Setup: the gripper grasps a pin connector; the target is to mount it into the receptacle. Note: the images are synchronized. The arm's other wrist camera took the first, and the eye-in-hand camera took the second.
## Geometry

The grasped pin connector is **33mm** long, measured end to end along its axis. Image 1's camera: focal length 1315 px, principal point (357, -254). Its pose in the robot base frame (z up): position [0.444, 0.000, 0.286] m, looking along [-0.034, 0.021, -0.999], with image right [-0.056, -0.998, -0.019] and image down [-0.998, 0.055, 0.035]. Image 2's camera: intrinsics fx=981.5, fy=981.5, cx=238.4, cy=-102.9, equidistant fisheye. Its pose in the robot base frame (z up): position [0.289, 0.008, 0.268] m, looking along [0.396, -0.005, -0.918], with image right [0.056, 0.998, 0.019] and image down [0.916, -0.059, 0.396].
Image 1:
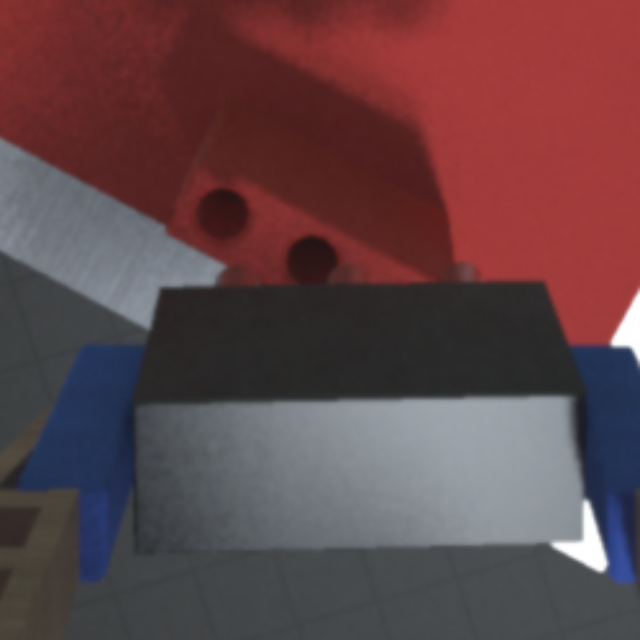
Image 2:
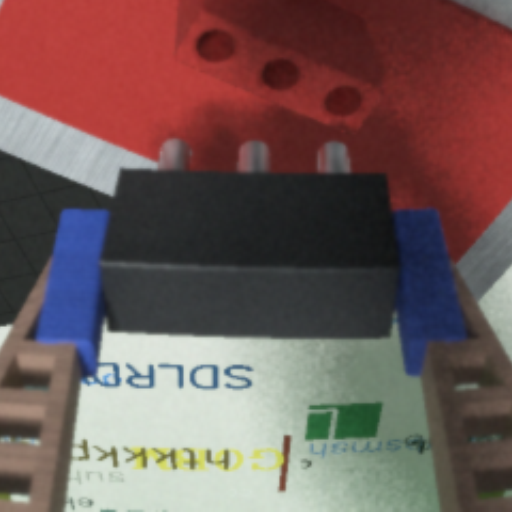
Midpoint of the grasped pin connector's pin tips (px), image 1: (349, 284)
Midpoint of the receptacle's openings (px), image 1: (311, 264)
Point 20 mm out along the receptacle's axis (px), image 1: (301, 348)
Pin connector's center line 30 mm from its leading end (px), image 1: (359, 453)
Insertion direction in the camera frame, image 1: [0.02, -0.04, 1.00]
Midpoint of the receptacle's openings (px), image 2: (281, 77)
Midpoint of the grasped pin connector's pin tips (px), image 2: (254, 153)
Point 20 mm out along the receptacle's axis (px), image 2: (288, 152)
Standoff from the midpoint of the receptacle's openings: 14.6 mm
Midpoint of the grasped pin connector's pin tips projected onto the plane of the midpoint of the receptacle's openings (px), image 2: (251, 98)
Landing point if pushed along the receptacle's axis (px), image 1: (352, 229)
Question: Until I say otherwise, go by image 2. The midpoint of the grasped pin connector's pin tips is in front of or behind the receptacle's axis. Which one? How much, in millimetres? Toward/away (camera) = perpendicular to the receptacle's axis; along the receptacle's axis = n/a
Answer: Behind, 3.8 mm
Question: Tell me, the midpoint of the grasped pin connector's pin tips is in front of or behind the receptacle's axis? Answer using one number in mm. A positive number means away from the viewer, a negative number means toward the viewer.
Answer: 3.8
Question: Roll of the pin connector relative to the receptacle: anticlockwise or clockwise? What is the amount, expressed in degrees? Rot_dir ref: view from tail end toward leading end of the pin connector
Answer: Anticlockwise, 28°
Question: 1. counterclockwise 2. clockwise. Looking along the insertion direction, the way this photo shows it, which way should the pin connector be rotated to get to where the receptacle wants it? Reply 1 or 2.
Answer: 2
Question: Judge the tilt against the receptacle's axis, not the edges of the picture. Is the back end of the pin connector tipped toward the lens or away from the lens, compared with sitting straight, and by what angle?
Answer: Toward the lens, 2°
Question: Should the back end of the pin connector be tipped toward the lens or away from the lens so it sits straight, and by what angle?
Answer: Away from the lens, 2°
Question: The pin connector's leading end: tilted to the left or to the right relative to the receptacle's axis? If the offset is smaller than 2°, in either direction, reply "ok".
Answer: Right
